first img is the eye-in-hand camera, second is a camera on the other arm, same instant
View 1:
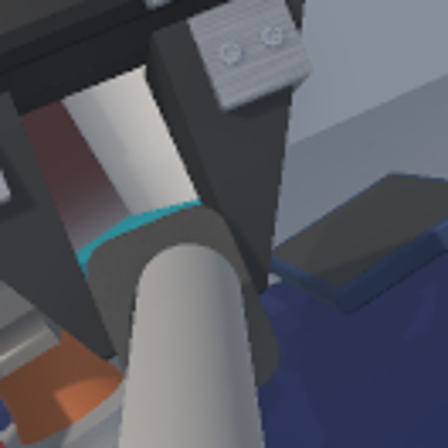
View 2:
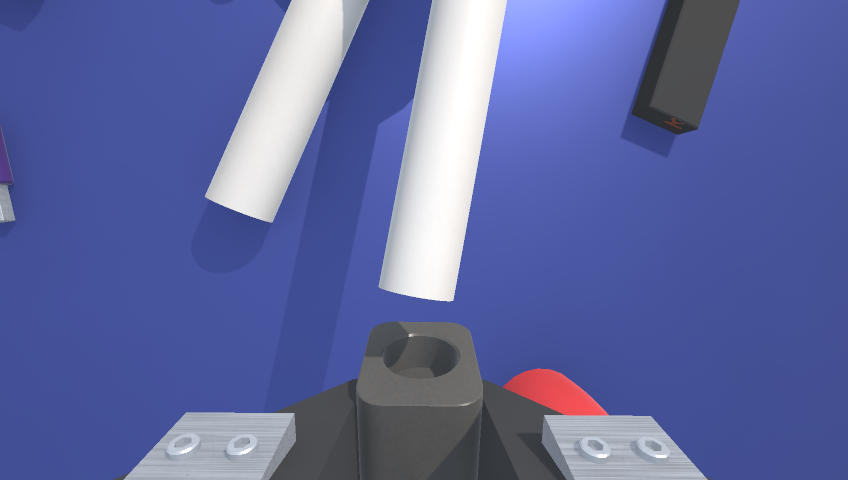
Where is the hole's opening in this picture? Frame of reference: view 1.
(184, 317)

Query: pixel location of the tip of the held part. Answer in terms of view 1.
(189, 294)

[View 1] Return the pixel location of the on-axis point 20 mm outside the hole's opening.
(189, 310)

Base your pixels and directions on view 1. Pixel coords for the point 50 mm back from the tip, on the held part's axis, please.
(190, 410)

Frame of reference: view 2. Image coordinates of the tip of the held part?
(416, 293)

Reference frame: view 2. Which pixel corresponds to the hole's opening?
(420, 353)

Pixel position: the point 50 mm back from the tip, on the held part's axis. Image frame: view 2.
(455, 75)

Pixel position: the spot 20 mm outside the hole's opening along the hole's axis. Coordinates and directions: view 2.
(421, 275)

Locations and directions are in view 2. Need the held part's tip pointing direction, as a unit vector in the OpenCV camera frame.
[-0.18, 0.98, -0.04]

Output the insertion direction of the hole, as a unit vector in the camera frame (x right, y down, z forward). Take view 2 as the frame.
[-0.01, 0.96, 0.28]

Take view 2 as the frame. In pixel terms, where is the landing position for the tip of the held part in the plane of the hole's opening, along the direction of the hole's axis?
(415, 359)

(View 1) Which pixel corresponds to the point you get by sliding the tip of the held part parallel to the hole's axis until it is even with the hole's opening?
(185, 302)

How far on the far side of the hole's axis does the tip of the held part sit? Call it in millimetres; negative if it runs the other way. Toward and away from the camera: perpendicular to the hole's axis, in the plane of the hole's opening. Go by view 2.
-2

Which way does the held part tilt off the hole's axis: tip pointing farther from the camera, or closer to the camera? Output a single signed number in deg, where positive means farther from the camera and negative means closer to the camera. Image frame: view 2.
-19

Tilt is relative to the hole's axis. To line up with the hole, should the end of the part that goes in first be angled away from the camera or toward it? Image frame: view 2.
away

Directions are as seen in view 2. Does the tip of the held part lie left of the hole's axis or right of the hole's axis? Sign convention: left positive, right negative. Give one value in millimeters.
1

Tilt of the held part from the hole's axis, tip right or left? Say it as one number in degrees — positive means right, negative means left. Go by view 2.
-10
